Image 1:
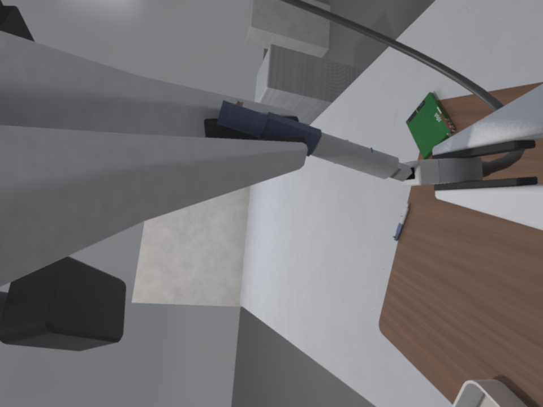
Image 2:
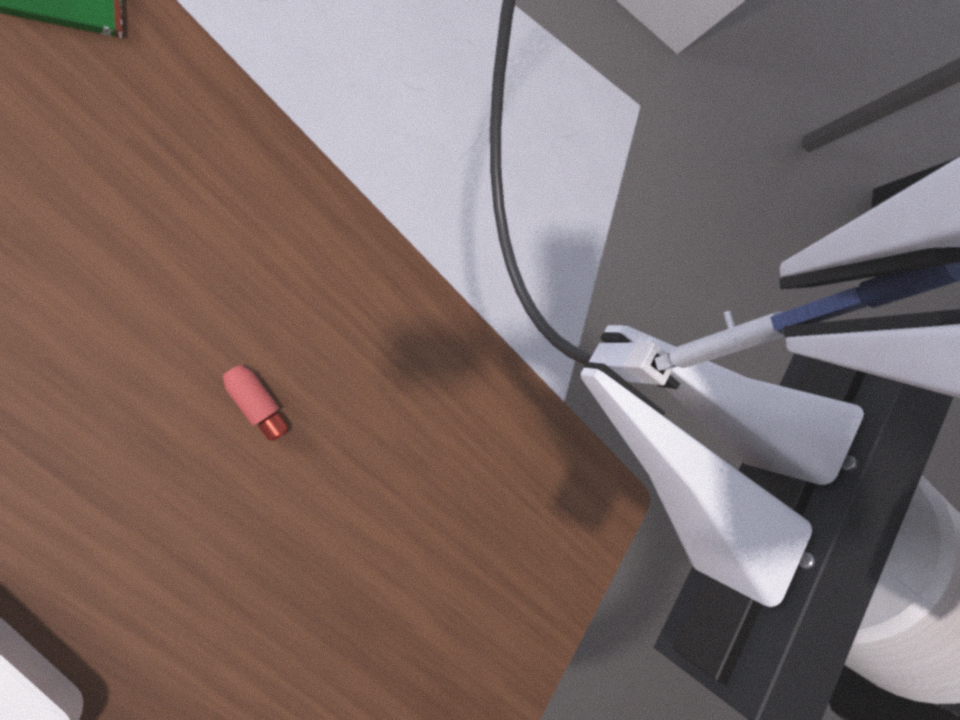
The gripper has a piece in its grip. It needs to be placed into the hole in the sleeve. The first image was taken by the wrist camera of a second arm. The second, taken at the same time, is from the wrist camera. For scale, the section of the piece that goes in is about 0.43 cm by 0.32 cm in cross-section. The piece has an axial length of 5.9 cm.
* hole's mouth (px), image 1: (409, 173)
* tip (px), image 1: (406, 173)
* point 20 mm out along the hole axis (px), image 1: (351, 177)
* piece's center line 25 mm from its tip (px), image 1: (334, 150)
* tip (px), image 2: (662, 363)
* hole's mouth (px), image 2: (659, 364)
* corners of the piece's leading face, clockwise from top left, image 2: (654, 358), (666, 357), (669, 369), (657, 370)
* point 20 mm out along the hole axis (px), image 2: (722, 366)
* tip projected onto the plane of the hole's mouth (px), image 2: (659, 363)
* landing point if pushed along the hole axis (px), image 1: (409, 173)
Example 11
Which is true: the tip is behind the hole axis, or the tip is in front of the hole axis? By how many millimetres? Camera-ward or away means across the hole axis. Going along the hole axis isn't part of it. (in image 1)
0.1 mm behind
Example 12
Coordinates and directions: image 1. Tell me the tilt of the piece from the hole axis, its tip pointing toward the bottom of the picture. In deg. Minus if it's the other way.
19
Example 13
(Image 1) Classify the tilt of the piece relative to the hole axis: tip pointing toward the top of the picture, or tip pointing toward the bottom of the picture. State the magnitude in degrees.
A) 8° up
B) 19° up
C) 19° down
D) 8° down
C
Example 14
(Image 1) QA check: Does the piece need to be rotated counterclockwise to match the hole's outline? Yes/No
No
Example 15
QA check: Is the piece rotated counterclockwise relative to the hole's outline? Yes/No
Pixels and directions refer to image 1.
Yes
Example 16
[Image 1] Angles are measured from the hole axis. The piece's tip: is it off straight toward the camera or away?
Toward, by 2°.
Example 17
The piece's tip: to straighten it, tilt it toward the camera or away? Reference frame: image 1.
Away, by 2°.
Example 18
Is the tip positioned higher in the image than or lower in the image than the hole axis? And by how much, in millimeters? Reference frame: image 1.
0.0 mm
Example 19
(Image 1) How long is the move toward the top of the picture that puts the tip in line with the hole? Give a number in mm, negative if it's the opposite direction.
0.0
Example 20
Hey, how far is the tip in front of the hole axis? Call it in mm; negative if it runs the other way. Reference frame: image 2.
0.1
